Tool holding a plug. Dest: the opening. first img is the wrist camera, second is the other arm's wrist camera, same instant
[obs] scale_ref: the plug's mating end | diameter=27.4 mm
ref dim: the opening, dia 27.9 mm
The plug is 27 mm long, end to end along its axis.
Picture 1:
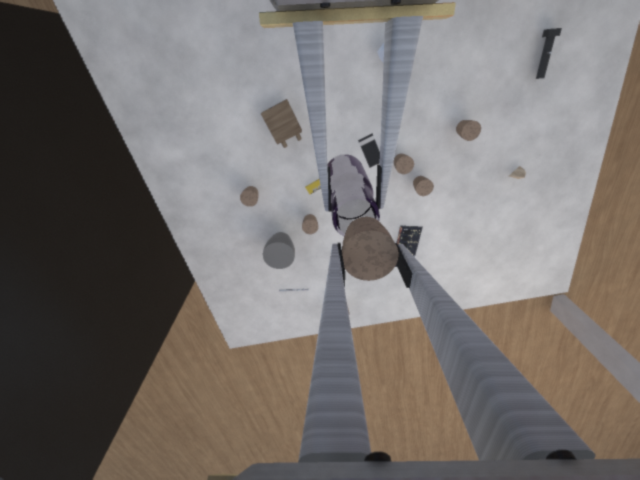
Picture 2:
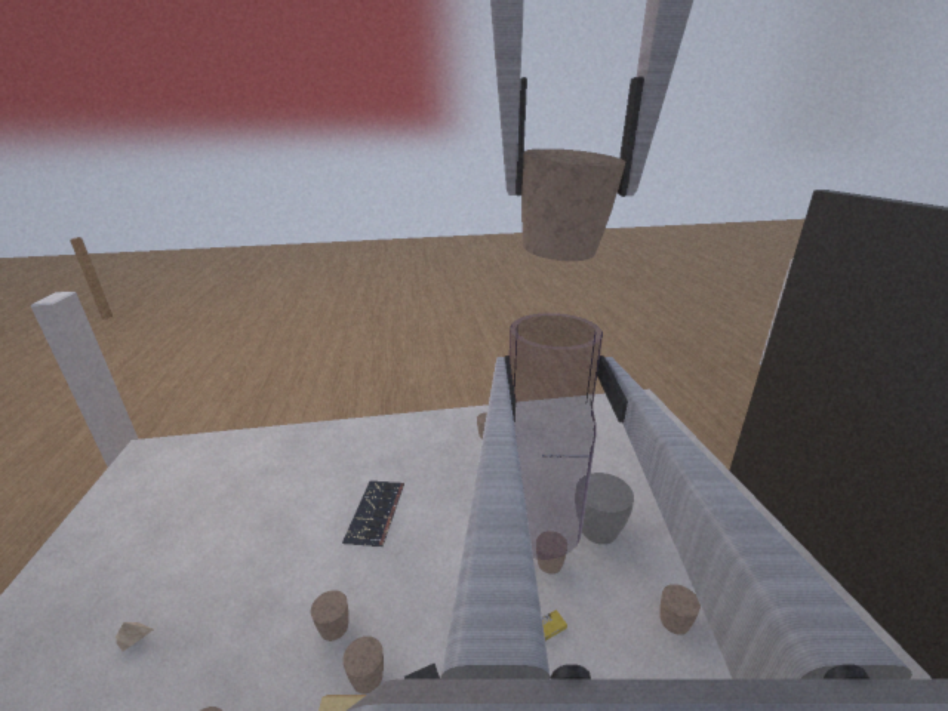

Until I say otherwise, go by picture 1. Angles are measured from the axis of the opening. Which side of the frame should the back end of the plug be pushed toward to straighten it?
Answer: Right
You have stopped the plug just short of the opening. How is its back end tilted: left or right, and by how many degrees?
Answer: Left, 2°
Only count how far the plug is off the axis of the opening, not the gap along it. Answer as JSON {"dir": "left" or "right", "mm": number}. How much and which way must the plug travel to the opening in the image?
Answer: {"dir": "left", "mm": 2.8}
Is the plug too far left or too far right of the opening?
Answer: right
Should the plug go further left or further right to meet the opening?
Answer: left
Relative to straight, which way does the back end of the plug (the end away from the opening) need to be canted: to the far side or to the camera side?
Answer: Far side
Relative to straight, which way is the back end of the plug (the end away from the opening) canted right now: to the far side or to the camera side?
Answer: Camera side
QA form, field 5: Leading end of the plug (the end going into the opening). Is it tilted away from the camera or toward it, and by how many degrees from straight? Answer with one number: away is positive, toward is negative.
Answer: 6°
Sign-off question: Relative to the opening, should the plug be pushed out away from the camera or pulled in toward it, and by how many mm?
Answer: Out away from the camera, 2.7 mm
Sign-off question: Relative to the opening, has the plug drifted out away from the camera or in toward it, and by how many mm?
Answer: In toward the camera, 2.7 mm
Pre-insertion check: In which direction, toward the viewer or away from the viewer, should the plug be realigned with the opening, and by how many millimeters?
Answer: Away from the viewer, 2.7 mm
